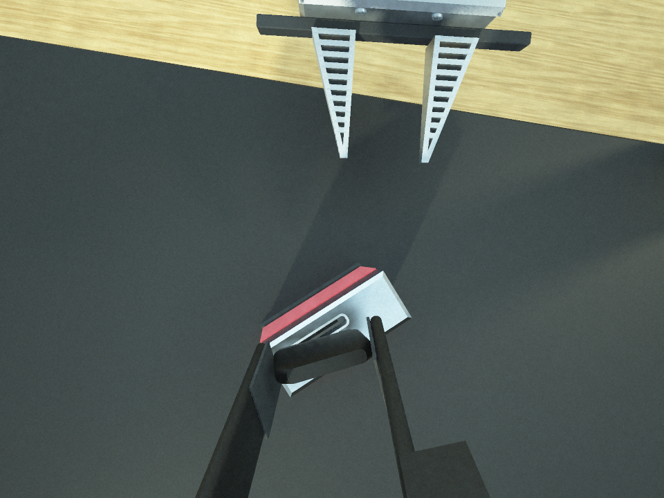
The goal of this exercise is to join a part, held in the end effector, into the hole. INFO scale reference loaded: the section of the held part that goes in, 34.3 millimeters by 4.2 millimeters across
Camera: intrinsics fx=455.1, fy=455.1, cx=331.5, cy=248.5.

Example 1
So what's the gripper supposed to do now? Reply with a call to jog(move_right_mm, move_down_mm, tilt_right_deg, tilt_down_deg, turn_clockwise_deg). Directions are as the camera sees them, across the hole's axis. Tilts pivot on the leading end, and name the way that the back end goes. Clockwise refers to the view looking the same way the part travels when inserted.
jog(0.1, 0.0, -1, -2, -17)
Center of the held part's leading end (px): [316, 343]
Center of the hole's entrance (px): [314, 338]
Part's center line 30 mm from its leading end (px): [324, 360]
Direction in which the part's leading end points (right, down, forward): [-0.14, -0.01, 0.99]

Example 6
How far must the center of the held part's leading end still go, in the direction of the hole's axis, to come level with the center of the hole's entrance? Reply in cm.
Can't tell exactly when looking along the axis: about 0.00 to 2.00 cm. A look from the side would settle it.
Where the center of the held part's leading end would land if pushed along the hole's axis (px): [314, 338]
